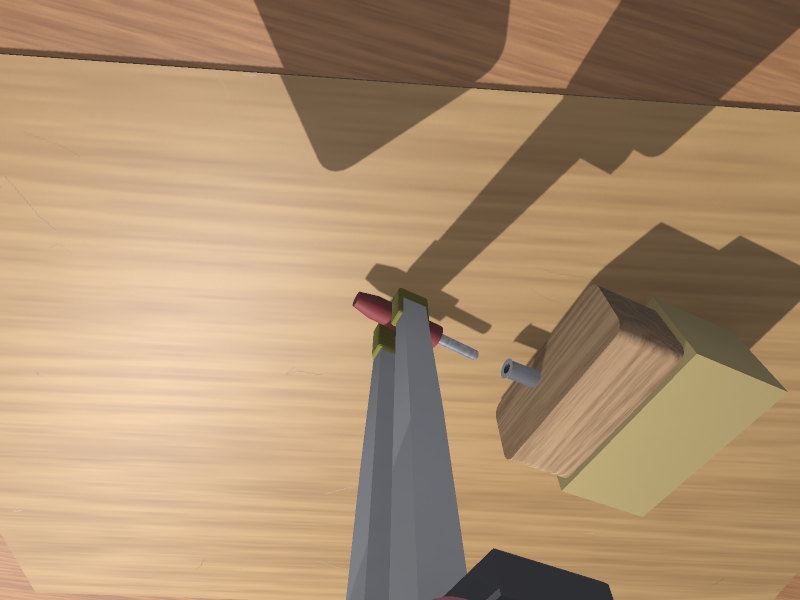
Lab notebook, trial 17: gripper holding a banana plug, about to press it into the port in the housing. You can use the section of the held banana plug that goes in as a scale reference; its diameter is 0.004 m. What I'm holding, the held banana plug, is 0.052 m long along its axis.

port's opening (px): [506, 368]
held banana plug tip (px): [476, 355]
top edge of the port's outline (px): [508, 363]
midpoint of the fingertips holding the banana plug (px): [400, 315]
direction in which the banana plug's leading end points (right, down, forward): [0.86, 0.42, 0.28]
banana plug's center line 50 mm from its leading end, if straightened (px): [354, 310]
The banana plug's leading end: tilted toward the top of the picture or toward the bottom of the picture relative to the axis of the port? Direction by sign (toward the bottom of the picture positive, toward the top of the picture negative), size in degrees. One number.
+5
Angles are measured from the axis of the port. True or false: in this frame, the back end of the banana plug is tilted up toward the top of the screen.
True
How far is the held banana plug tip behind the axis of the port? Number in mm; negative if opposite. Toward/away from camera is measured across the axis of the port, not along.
+3.5
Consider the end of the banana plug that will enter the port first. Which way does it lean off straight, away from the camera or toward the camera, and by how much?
Away from the camera, 3°
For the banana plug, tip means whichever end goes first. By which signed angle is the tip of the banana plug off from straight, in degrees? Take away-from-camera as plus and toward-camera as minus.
+3°
